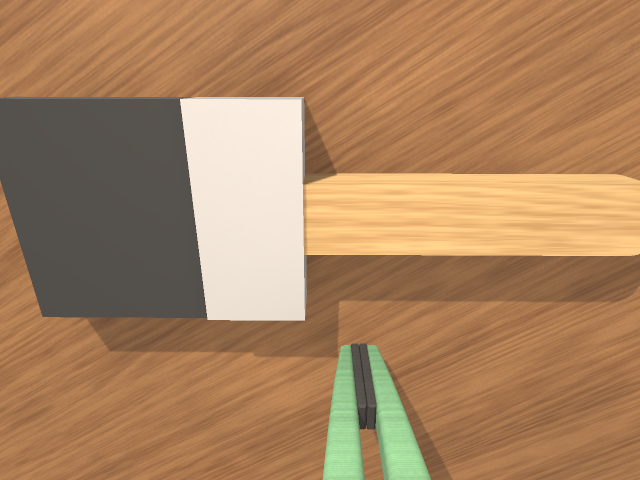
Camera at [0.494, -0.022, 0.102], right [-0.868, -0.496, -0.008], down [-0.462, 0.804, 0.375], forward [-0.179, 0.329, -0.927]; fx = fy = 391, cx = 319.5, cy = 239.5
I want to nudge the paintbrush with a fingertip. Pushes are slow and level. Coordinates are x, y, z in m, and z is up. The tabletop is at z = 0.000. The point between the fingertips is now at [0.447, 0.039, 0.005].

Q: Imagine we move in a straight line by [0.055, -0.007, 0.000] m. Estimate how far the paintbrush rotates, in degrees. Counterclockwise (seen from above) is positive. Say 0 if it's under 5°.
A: -11

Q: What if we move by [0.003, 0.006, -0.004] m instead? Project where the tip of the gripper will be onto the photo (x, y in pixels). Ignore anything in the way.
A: [338, 355]

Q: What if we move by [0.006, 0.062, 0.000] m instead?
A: [249, 471]

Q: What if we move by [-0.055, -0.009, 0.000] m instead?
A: [520, 403]

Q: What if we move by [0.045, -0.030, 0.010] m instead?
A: [267, 209]
